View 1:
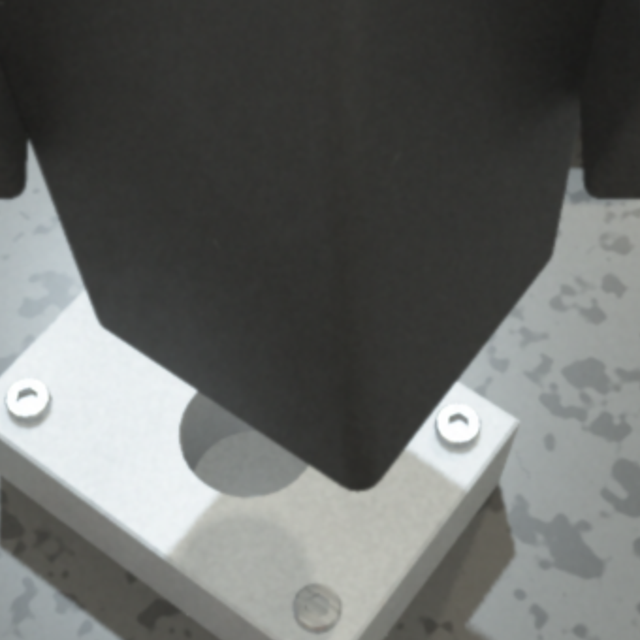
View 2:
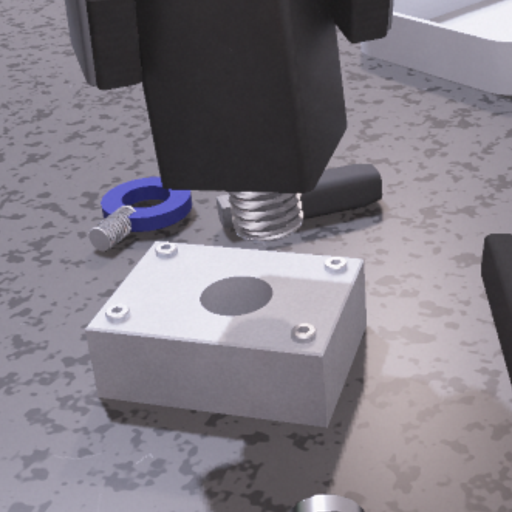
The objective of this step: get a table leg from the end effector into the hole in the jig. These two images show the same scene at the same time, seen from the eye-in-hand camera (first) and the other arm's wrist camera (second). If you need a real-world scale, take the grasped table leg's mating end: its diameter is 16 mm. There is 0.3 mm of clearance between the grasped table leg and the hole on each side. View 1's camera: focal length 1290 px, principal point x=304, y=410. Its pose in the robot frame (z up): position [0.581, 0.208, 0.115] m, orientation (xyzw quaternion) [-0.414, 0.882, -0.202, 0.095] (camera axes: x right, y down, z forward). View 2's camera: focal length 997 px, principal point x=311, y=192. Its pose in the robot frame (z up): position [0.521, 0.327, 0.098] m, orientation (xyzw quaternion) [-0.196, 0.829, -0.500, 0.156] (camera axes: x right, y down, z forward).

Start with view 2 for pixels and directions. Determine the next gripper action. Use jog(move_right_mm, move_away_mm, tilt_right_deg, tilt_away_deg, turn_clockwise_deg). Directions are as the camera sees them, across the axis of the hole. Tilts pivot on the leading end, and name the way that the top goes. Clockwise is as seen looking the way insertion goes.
jog(-8.9, -3.6, 3, 1, 0)
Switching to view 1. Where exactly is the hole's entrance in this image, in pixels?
x=248, y=432
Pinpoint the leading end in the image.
x=331, y=364
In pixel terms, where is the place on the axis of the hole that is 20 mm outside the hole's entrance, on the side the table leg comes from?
x=241, y=352
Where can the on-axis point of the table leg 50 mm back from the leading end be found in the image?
x=306, y=47
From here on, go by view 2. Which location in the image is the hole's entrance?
x=236, y=295
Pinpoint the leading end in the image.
x=268, y=225
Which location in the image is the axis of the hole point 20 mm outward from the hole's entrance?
x=227, y=217
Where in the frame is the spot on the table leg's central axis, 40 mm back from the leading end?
x=243, y=56
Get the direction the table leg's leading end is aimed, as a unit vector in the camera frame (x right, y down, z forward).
[0.11, 0.88, 0.47]
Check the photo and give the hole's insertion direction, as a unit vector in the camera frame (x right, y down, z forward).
[0.06, 0.89, 0.45]
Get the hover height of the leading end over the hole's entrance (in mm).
15.2 mm
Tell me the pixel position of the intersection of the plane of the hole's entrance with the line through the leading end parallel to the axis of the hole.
x=274, y=282
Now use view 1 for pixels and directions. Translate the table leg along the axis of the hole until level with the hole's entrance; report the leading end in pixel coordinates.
x=329, y=424
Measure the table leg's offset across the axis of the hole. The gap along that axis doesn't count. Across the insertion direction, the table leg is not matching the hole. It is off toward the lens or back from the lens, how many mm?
Back from the lens, 0.8 mm.
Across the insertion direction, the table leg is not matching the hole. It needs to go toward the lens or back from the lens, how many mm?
Toward the lens, 0.8 mm.
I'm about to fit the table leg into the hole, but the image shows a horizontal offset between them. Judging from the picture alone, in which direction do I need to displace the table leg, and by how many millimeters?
Left, 9.6 mm.
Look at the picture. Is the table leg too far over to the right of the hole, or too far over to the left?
right
